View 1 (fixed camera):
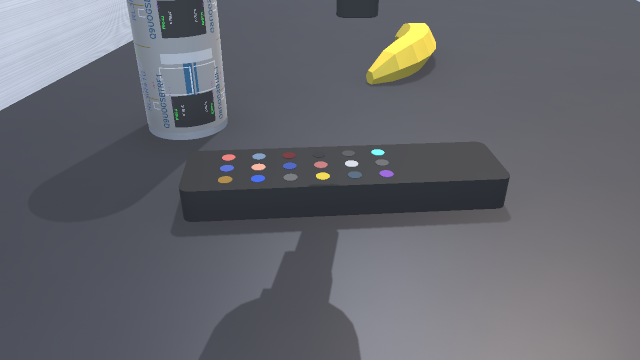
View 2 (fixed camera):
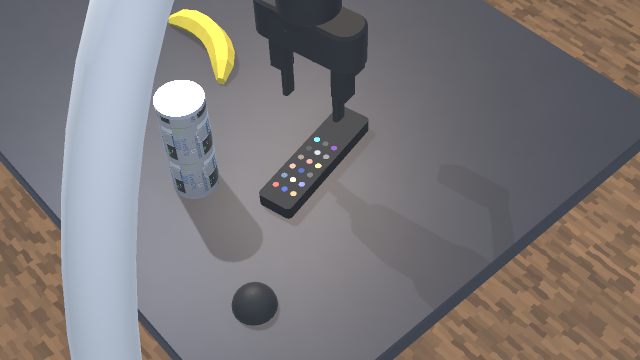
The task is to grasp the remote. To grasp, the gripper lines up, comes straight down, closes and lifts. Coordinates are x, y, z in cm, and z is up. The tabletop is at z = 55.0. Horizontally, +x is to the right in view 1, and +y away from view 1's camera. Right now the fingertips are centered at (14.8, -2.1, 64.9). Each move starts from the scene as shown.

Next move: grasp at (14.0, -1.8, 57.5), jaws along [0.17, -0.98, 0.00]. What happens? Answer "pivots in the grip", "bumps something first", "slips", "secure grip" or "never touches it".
never touches it

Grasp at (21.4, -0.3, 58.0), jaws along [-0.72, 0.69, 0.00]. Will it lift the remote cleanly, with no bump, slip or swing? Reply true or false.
false

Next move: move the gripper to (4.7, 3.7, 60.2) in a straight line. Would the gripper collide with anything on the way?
Yes

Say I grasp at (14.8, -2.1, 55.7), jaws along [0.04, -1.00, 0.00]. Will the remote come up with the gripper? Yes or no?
Yes

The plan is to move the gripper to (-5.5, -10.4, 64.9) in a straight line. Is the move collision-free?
Yes

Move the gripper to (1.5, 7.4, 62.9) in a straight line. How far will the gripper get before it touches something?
About 8.2 cm

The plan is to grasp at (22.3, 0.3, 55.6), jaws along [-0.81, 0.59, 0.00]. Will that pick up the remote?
No.

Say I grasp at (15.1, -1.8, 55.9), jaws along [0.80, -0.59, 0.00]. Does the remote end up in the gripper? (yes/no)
no

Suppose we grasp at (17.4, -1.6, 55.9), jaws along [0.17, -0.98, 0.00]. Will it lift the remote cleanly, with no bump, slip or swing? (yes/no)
yes

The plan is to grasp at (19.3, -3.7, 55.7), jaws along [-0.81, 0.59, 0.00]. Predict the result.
A finger hits the remote on the way in.
